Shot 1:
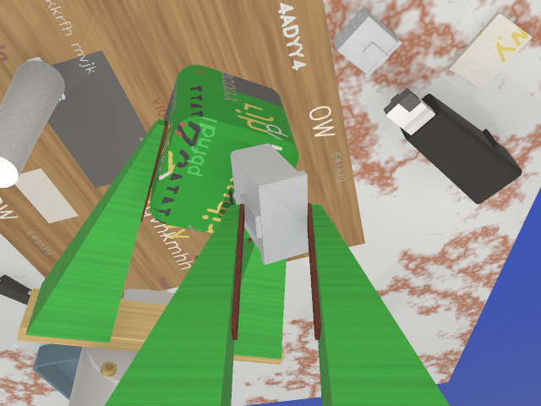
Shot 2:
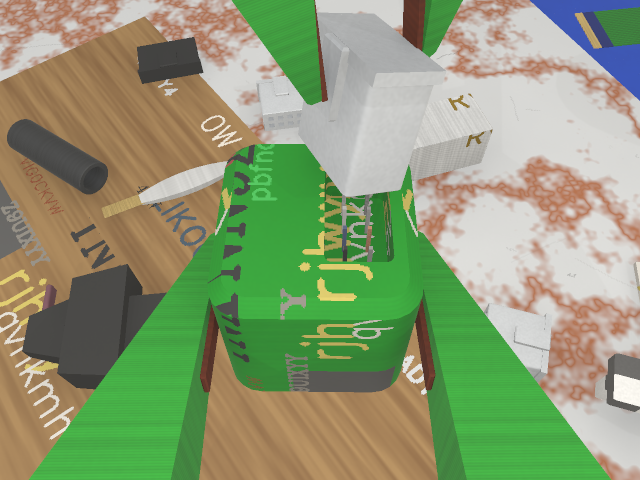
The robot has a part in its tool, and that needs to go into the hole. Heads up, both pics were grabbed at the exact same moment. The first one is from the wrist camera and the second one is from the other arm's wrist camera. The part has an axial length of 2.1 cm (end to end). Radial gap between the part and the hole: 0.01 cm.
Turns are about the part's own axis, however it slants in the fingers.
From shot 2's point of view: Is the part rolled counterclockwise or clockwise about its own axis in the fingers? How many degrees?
Counterclockwise, 3°
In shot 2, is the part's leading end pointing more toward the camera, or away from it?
Away
